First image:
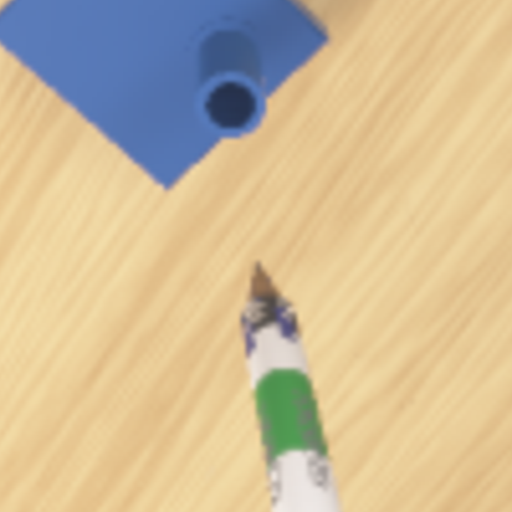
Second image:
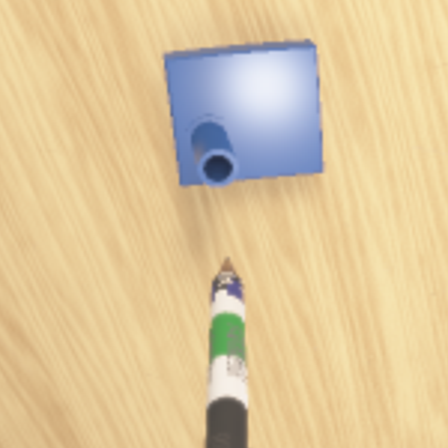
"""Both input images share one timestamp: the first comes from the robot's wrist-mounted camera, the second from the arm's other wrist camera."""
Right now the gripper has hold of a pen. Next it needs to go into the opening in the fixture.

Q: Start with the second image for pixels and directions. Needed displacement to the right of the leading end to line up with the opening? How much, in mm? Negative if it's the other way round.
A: 4

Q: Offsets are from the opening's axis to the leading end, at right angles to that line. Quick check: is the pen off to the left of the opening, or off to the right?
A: It's off to the left.

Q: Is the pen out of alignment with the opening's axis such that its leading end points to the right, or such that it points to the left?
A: right
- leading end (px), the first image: [257, 263]
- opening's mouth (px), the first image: [230, 105]
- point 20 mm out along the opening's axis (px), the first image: [233, 139]
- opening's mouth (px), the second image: [218, 168]
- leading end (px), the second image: [227, 257]
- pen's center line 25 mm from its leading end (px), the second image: [227, 305]
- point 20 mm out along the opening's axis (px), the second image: [224, 189]

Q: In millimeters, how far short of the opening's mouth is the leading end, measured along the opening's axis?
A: Hard to tell from this far: roughly 64 to 92 mm. A closer look would settle it.
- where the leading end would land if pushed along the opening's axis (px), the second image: [205, 169]
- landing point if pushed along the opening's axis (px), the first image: [244, 120]
